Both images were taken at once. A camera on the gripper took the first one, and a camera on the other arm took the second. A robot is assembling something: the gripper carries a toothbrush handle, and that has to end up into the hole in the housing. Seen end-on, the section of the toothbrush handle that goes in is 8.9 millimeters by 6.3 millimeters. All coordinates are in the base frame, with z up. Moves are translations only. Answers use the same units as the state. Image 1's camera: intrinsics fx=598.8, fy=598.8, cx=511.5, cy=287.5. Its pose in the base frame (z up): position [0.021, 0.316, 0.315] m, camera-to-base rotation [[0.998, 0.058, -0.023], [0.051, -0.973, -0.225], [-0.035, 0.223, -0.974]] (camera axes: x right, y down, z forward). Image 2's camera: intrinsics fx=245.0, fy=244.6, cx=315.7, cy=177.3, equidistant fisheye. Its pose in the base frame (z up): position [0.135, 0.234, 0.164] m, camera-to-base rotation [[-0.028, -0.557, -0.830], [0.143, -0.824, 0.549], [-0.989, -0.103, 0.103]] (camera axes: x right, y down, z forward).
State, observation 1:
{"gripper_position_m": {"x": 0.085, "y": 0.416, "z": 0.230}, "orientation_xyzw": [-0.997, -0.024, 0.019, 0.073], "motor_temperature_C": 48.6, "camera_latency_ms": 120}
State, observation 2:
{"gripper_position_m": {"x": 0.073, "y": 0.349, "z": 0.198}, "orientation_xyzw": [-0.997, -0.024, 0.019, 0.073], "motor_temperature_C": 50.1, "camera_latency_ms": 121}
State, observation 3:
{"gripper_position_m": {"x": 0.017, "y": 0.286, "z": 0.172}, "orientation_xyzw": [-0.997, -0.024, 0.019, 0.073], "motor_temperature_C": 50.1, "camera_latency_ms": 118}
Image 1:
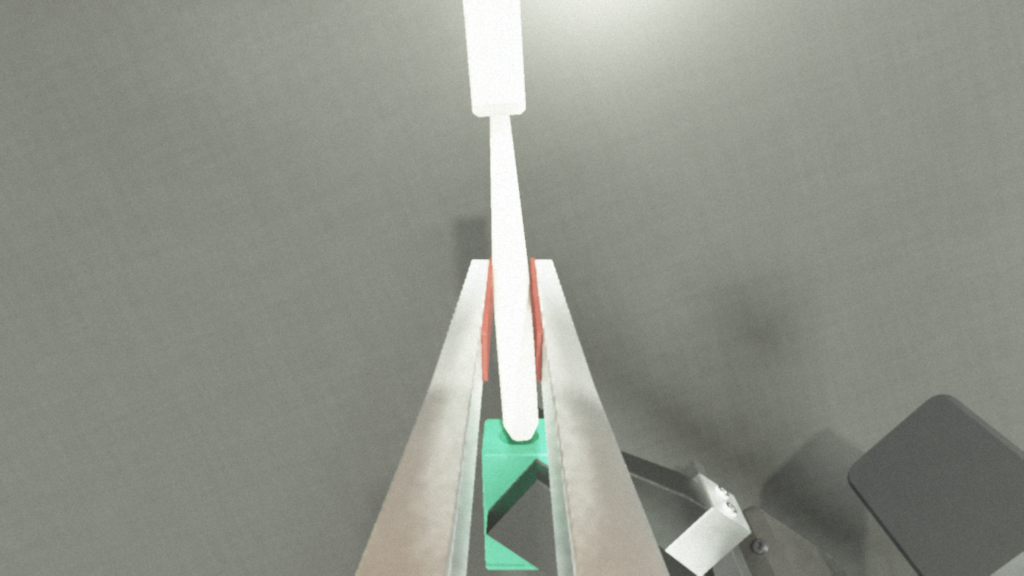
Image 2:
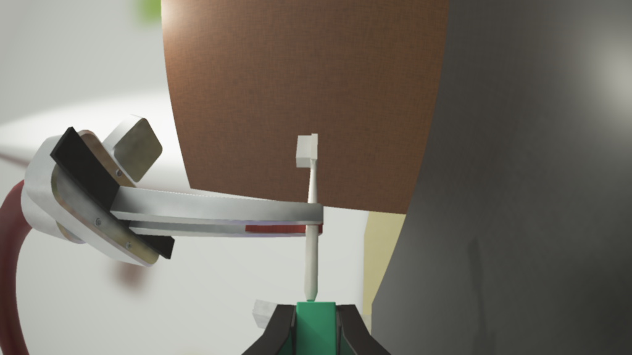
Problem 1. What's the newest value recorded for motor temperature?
50.1 C
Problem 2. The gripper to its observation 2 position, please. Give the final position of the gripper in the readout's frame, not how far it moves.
{"x": 0.073, "y": 0.349, "z": 0.198}
